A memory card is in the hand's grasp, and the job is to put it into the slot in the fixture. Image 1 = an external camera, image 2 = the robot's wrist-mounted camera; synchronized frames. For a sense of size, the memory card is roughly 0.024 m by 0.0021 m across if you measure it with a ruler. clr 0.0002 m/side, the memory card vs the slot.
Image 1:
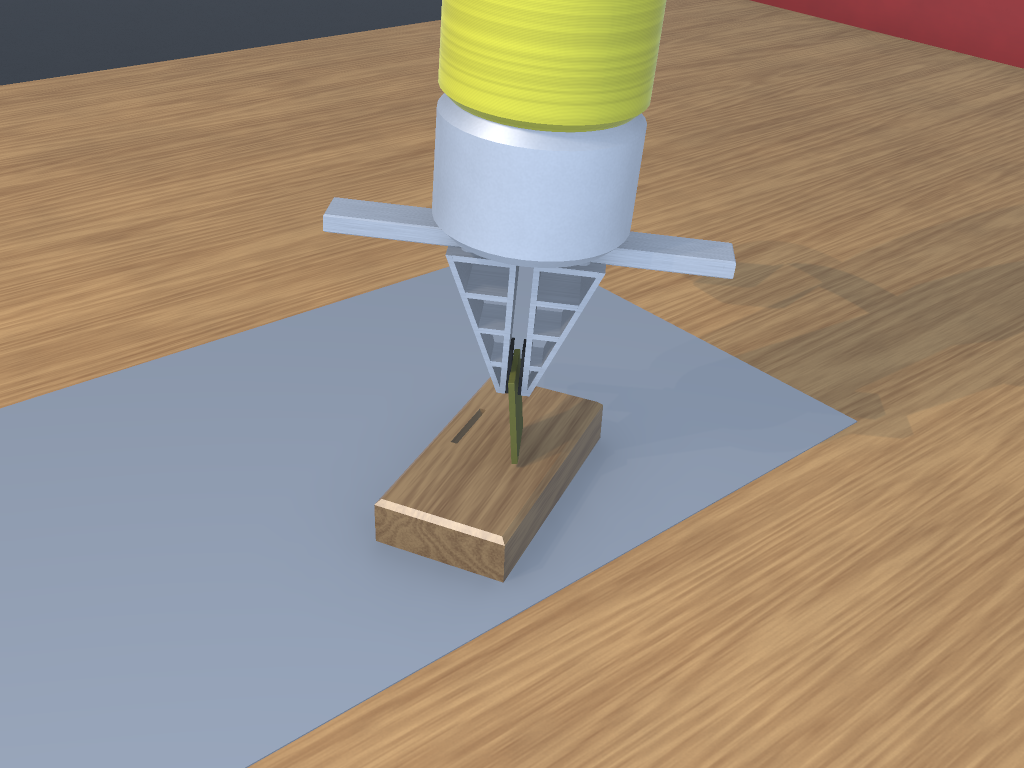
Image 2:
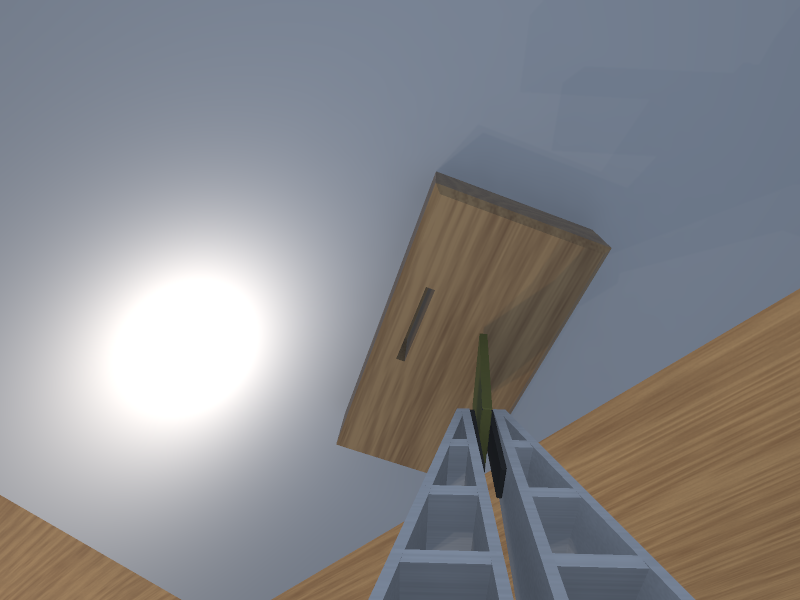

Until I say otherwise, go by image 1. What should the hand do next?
Tilt the memory card's tail end 4° right, pivoting on its leading end. Roll it 19° clockwise, as seen from its tail end. Move the memory card 17.6 mm left and 14.2 mm away from the camera. Then slide it straight in.
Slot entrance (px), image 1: (468, 425)
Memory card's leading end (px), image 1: (517, 445)
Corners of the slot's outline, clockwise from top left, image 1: (479, 408), (486, 410), (457, 443), (450, 441)
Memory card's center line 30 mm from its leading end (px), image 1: (514, 370)
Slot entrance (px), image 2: (414, 325)
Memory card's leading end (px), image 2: (479, 370)
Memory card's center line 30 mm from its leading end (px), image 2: (481, 446)
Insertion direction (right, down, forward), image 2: [0.08, -0.44, 0.89]
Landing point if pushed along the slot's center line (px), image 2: (479, 366)
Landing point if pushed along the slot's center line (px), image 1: (517, 449)
